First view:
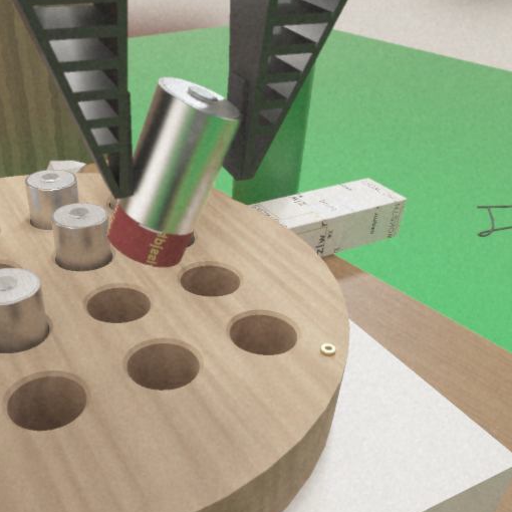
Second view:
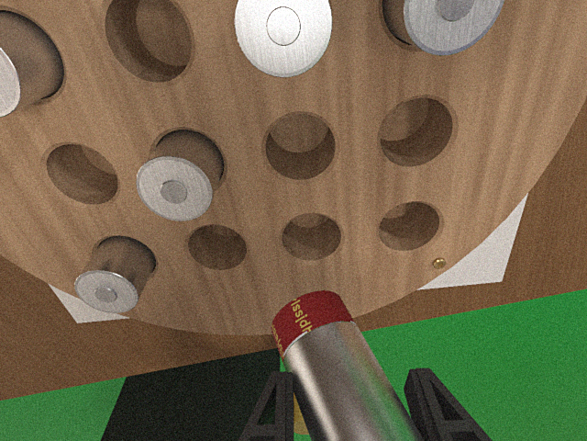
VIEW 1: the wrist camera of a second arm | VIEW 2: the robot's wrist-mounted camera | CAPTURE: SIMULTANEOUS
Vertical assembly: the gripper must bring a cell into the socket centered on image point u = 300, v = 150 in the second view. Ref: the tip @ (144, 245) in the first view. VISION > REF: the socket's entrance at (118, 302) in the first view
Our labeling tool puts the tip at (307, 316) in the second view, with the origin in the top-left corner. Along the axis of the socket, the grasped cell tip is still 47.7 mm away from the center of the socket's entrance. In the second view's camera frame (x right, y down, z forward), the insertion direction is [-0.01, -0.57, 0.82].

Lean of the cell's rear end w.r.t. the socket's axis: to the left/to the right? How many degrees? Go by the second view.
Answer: right, 19°
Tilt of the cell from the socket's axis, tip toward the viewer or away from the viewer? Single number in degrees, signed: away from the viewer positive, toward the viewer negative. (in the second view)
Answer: -7
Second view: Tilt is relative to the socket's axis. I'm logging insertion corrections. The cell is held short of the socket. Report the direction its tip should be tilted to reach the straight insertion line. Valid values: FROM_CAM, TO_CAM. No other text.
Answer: FROM_CAM
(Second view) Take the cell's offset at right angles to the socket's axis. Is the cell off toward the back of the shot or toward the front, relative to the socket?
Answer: Toward the back
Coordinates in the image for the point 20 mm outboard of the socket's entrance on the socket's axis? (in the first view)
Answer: (115, 261)
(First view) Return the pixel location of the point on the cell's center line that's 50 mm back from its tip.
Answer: (202, 97)
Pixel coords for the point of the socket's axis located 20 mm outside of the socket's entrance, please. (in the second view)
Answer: (302, 174)
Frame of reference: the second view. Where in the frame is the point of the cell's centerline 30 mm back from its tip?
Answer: (348, 403)
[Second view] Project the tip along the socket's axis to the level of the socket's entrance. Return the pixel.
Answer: (302, 231)
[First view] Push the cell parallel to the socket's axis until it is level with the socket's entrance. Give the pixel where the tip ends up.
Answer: (148, 357)
